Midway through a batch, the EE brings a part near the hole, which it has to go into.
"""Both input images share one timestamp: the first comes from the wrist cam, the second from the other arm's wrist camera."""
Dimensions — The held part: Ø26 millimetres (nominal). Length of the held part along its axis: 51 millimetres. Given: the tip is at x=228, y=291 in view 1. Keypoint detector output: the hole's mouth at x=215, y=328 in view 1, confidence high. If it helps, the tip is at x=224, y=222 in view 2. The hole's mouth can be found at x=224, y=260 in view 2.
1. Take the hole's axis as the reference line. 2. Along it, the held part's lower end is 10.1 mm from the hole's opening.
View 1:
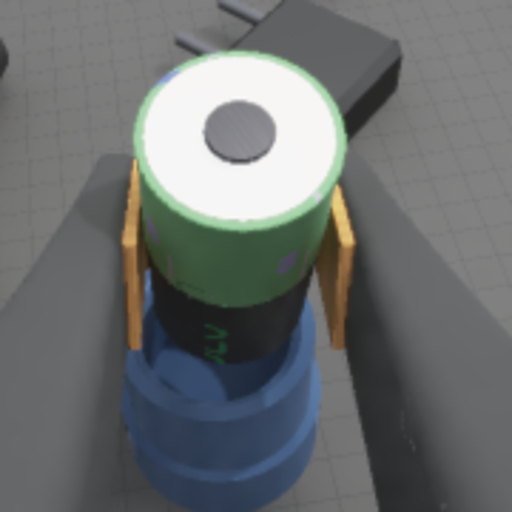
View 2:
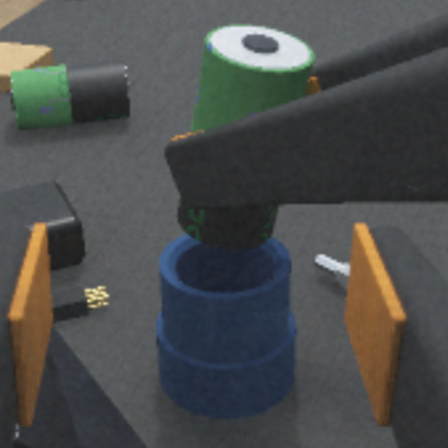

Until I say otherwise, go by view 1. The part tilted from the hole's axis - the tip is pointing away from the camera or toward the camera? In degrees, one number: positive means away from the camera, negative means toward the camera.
10

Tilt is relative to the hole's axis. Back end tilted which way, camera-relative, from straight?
Toward the camera.

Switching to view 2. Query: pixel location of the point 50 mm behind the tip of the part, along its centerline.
x=260, y=46

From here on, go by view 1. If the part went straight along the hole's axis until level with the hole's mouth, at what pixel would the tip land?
x=229, y=321

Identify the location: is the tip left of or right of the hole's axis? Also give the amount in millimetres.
Right, 2.6 mm

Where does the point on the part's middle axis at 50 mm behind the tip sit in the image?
x=239, y=134

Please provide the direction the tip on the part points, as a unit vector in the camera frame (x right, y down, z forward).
[0.00, 0.47, 0.88]

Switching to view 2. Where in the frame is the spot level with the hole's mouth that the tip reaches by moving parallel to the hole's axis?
x=225, y=254

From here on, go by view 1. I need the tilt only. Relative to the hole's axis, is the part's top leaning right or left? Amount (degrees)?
Right, 3 deg

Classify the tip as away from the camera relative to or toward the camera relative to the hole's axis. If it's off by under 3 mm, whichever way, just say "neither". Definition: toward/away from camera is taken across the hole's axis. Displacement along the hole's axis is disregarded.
neither

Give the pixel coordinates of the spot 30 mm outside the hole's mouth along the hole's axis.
x=207, y=228

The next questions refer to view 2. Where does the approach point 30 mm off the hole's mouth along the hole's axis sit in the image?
x=223, y=160

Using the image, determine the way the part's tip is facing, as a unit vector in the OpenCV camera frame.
[-0.13, 0.80, 0.59]
